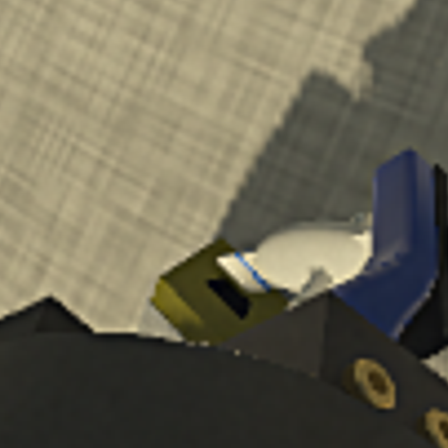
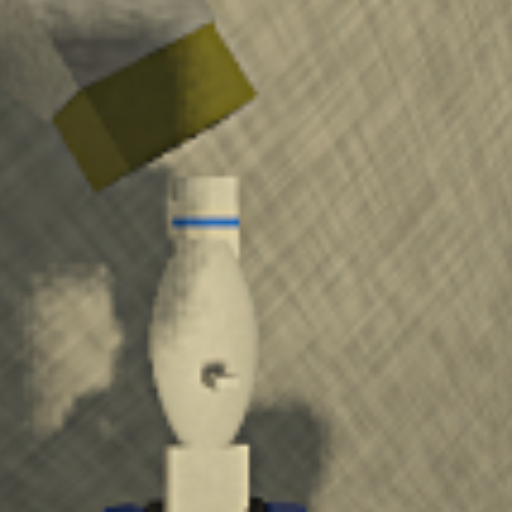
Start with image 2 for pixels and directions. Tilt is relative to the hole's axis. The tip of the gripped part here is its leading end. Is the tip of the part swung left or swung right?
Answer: It's swung right.
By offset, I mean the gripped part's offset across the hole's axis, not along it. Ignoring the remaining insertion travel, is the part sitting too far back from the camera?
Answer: Yes.
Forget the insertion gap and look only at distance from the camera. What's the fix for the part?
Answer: Move it toward the camera.
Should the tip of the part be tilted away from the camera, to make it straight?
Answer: No
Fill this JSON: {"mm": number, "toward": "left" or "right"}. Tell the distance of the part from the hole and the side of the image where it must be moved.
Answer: {"mm": 1, "toward": "left"}
